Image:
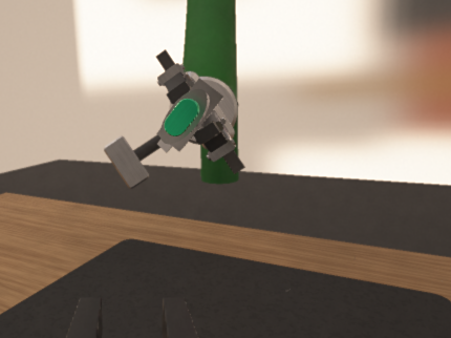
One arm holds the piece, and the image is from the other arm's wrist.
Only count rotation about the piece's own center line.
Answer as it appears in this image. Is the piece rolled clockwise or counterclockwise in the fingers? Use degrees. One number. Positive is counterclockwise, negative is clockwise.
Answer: 18
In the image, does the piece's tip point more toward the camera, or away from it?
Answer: toward
